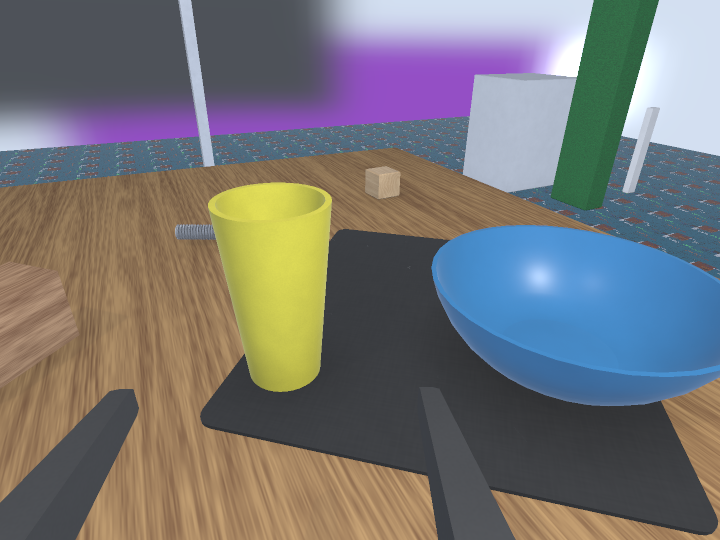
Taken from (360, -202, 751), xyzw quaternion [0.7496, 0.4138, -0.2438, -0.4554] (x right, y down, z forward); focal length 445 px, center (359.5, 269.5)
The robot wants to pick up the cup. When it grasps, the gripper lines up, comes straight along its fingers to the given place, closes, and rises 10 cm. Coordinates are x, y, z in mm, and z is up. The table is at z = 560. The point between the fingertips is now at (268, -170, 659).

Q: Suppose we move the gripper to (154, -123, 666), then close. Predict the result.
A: It's held firmly, and lifts cleanly.

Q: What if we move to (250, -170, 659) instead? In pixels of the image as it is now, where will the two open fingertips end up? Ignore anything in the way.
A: (124, 363) and (379, 362)

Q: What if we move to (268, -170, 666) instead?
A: (131, 381) and (419, 379)

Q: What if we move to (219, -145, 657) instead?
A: (184, 303) and (387, 303)

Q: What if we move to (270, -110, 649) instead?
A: (325, 360) and (549, 359)

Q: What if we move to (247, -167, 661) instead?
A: (133, 351) and (383, 349)

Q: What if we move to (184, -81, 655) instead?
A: (294, 241) and (446, 242)

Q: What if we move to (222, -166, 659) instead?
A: (125, 318) and (345, 317)
